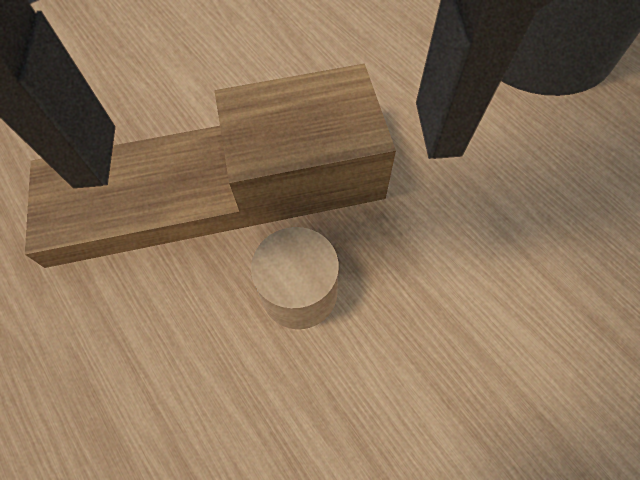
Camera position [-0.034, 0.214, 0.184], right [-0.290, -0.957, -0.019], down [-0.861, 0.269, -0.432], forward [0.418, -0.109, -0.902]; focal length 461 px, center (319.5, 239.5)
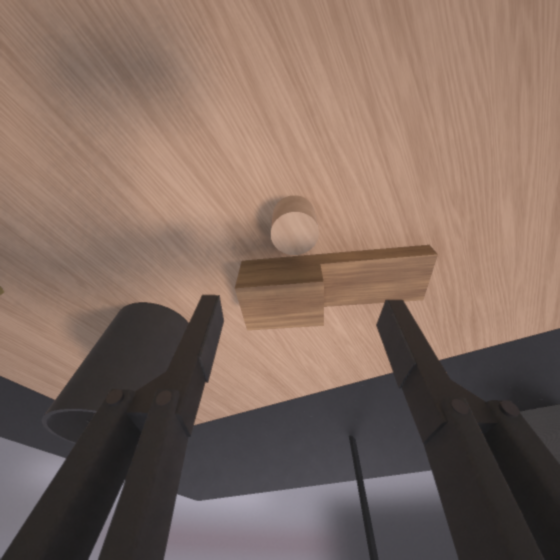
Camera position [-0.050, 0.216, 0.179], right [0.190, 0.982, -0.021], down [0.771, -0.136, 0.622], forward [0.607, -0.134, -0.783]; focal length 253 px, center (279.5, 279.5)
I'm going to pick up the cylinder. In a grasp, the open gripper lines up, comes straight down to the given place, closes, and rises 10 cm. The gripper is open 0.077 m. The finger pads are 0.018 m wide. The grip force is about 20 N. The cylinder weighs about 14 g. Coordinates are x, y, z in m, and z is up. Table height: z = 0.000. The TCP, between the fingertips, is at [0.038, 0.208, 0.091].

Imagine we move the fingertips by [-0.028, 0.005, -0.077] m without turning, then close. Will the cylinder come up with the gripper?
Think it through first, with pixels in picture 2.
Open fingertips: [238, 193] and [355, 196]
Their height above the table: 0.014 m
Way in: clear.
The fingers overlap it by 0.015 m from their tips.
They only catch its edge, so the first finger pushes it aside.
Answer: No

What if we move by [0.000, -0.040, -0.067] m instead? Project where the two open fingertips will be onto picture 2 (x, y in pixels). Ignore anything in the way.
[188, 248] and [295, 251]

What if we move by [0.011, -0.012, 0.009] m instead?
[202, 339] and [358, 343]

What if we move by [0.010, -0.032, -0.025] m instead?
[186, 296] and [313, 300]

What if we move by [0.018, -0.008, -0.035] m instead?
[230, 290] and [350, 293]

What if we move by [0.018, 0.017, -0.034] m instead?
[268, 286] and [391, 289]

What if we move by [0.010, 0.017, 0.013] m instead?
[257, 339] and [424, 344]

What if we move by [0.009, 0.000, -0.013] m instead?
[232, 302] and [373, 306]

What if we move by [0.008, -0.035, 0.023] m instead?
[143, 364] and [313, 369]
